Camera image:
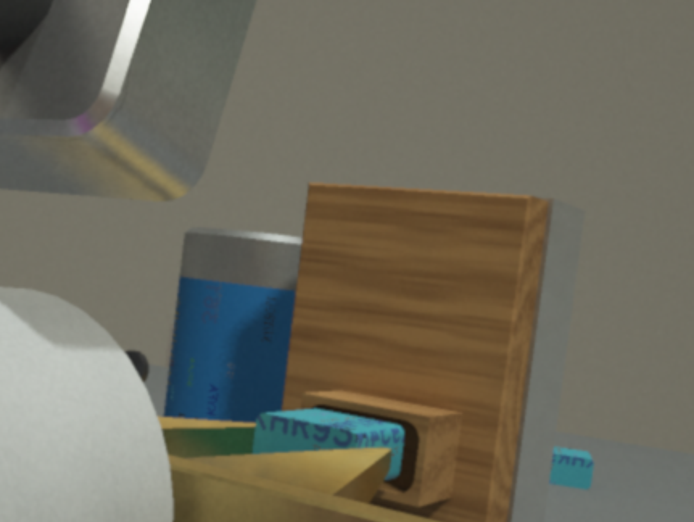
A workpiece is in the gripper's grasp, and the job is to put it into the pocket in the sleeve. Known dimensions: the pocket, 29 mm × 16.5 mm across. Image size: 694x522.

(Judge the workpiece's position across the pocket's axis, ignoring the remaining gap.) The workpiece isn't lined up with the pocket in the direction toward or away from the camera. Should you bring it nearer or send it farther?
Farther
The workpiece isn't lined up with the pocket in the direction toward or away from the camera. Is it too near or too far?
Too near
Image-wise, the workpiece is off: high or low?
High
